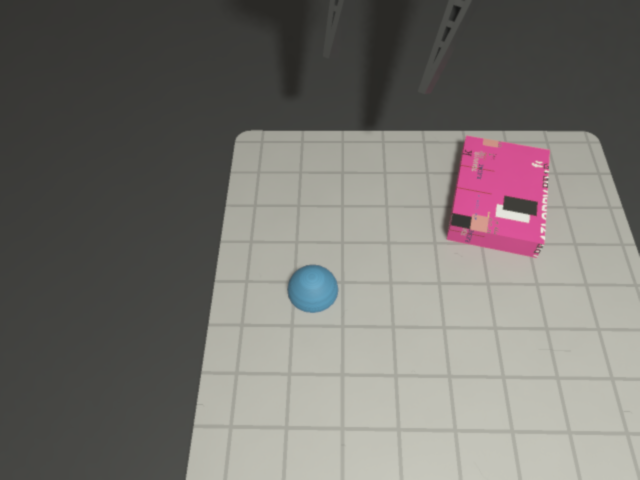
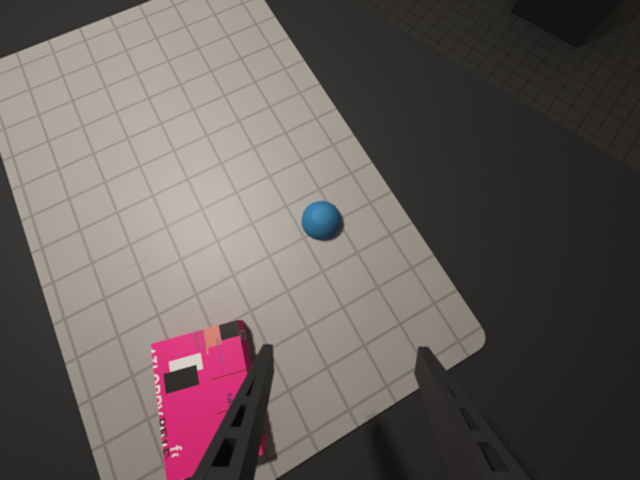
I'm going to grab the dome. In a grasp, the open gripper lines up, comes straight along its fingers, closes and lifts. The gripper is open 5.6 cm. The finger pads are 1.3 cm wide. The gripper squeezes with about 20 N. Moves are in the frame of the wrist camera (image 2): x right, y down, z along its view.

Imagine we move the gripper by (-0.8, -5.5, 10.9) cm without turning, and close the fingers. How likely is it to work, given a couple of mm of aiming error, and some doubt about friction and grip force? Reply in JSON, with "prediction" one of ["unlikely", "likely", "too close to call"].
{"prediction": "unlikely"}
